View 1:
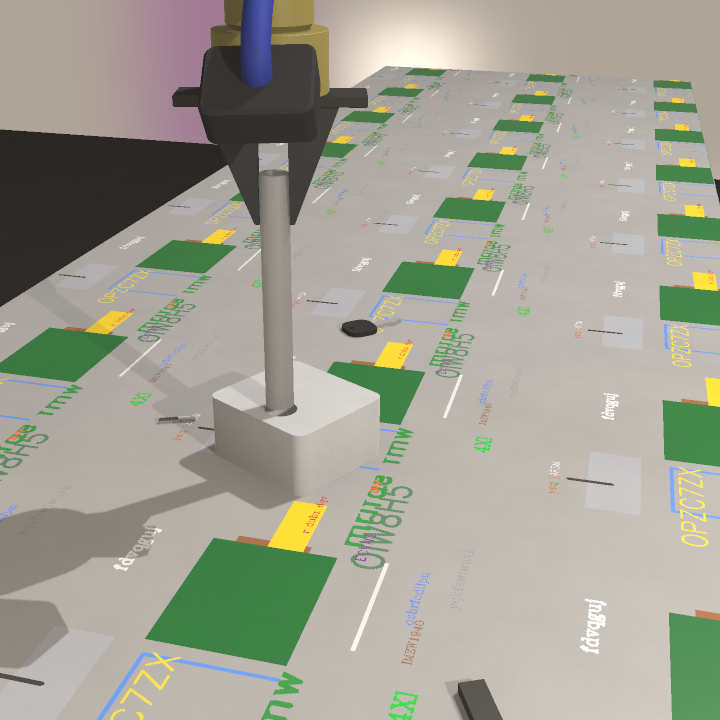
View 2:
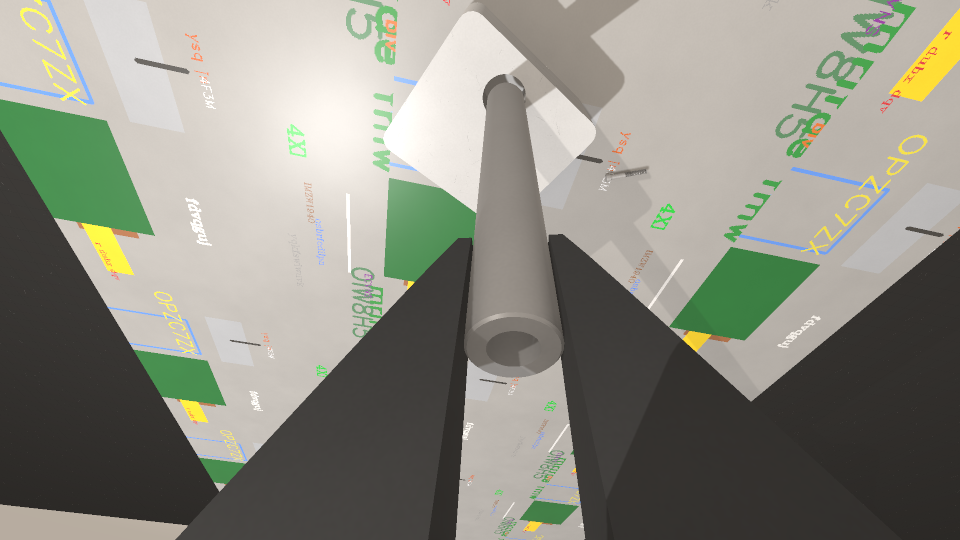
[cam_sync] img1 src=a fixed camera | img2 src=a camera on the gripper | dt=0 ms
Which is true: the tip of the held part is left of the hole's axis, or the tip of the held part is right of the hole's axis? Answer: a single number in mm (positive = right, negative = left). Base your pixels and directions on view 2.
+0.5

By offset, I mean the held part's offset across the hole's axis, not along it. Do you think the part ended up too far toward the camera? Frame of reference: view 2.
No

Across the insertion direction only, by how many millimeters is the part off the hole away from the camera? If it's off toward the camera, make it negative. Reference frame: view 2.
+1.3 mm
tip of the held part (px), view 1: (279, 403)
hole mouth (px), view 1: (280, 408)
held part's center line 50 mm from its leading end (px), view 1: (277, 325)
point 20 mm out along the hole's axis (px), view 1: (280, 378)
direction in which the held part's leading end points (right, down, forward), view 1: [-0.01, 0.91, 0.42]
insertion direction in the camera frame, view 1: [-0.01, 0.91, 0.42]
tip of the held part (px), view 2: (505, 102)
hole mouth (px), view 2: (504, 97)
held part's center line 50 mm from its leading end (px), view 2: (506, 145)
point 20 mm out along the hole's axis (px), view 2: (504, 111)
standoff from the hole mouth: 2.7 mm
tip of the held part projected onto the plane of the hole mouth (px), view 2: (505, 100)
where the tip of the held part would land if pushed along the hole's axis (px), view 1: (280, 407)
